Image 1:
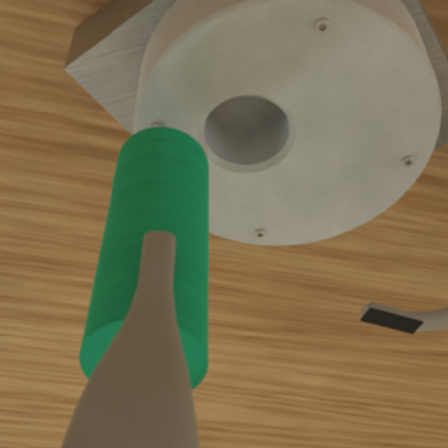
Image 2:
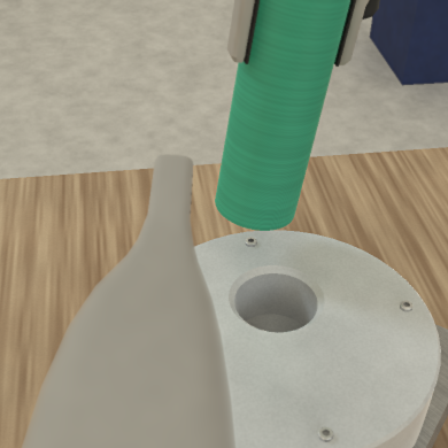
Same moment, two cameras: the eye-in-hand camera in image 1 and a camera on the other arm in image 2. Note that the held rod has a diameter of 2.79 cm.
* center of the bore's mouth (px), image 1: (246, 135)
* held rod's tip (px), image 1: (163, 168)
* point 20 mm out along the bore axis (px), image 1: (248, 176)
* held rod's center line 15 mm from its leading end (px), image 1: (160, 196)
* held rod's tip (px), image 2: (255, 205)
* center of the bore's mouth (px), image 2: (276, 297)
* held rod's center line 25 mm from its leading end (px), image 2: (268, 142)
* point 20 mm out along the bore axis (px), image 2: (280, 252)
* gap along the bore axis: 19.2 mm
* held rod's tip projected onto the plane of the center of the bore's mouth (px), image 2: (253, 248)
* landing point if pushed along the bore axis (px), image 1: (166, 129)
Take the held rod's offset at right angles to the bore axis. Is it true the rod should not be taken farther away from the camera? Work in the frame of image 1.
No
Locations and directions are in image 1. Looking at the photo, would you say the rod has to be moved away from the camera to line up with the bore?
Yes
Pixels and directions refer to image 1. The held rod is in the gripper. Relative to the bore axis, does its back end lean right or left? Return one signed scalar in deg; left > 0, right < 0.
0
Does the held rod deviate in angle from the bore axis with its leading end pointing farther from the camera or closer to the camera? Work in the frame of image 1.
farther
